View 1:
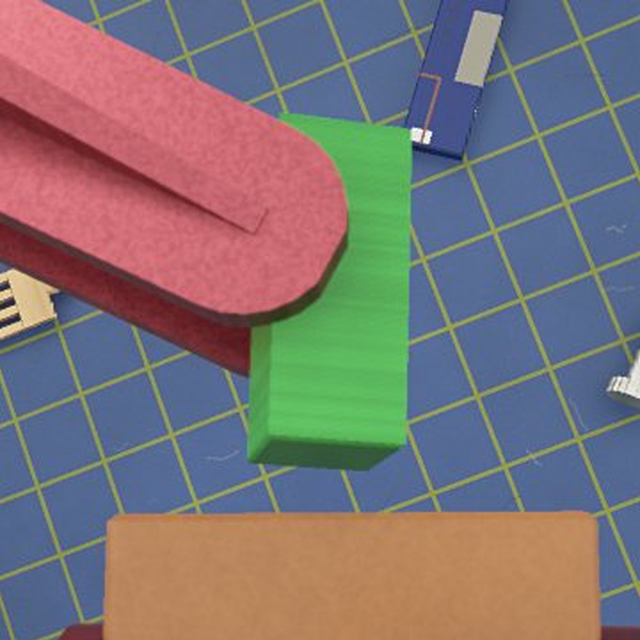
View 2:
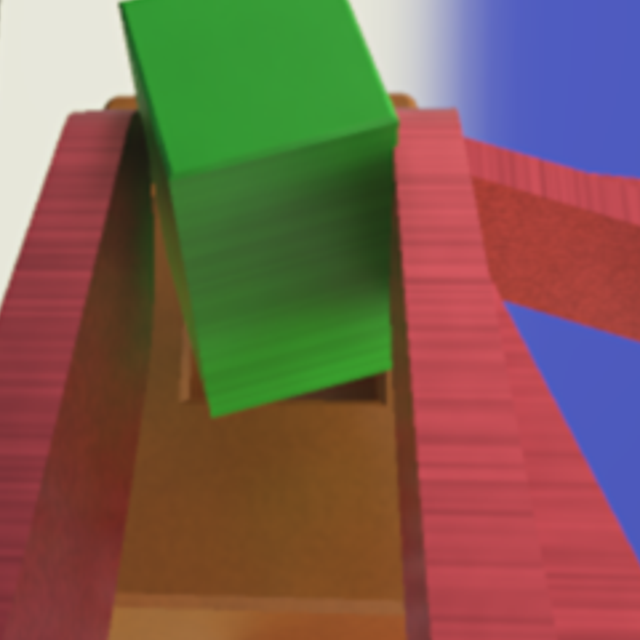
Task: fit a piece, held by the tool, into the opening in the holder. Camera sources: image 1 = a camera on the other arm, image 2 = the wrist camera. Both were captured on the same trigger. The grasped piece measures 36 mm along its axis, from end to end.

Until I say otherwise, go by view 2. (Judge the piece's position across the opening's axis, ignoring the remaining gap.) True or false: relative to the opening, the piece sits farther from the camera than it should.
False
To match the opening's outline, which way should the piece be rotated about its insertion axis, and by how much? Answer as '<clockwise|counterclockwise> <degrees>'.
clockwise 16.9
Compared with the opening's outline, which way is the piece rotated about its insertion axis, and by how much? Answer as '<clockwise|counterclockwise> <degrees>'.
counterclockwise 16.9
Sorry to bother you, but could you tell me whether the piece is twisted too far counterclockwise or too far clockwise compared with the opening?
Counterclockwise
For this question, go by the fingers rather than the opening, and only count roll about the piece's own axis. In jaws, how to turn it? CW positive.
+16.9°
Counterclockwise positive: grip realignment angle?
-16.9°
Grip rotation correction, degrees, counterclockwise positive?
-16.9°
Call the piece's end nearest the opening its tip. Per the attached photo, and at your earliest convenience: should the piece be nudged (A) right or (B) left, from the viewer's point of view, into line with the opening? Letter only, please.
A
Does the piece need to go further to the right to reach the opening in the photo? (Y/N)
Y
